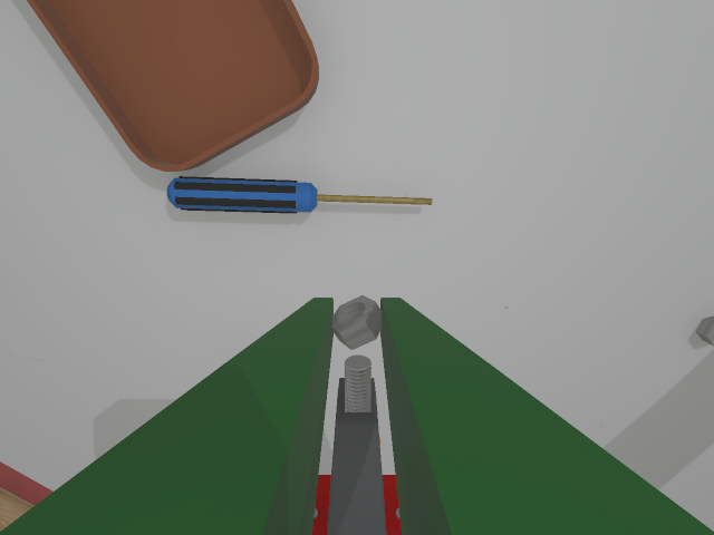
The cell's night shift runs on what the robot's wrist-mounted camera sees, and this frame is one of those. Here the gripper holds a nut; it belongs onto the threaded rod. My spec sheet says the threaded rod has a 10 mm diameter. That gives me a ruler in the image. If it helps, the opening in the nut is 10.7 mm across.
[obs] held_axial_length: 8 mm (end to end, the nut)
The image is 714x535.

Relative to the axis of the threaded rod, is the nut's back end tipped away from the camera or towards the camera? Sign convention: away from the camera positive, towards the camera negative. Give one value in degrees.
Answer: -10.4
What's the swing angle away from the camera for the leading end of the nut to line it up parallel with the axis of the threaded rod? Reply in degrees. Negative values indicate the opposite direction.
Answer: -10.4
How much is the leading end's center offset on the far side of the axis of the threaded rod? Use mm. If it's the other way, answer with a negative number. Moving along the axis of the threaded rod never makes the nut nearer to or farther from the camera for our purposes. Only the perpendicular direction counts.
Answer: -1
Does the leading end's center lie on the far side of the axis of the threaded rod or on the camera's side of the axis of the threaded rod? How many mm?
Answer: Camera's side, 1 mm
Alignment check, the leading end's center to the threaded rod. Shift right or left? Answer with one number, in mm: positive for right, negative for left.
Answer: -2
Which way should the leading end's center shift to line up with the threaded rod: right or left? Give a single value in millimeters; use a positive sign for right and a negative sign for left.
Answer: -2
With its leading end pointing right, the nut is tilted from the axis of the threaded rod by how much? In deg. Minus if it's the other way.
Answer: 27.8
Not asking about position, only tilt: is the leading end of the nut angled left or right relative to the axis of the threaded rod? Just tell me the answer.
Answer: Right
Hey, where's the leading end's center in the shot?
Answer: (362, 330)
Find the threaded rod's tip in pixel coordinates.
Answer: (357, 361)
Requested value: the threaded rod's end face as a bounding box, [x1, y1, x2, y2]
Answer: [344, 354, 371, 369]
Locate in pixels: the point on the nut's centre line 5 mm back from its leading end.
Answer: (356, 320)
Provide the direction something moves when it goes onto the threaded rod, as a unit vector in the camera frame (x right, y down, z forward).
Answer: [0.00, 0.95, 0.30]
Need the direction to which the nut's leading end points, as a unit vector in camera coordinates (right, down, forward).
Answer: [0.47, 0.78, 0.41]
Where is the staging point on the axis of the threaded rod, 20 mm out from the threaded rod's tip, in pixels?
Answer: (357, 311)
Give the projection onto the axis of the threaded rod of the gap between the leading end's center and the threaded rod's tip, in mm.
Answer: 13 mm
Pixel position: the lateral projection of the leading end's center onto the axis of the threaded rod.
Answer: (357, 329)
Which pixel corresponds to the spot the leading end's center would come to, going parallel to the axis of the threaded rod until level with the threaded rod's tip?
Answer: (362, 362)
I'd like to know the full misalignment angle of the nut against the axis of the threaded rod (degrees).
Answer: 29.6°
